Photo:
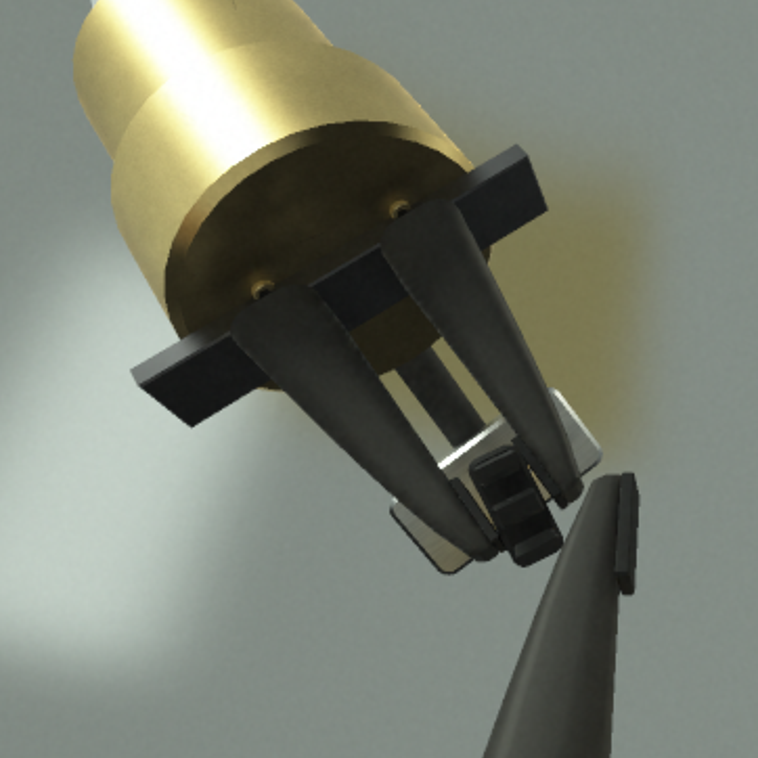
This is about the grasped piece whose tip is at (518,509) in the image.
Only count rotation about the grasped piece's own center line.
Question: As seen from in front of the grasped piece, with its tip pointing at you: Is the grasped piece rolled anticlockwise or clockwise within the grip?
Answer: clockwise
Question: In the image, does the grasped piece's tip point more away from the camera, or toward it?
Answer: toward
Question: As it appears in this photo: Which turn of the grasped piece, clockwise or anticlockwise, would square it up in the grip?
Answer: anticlockwise
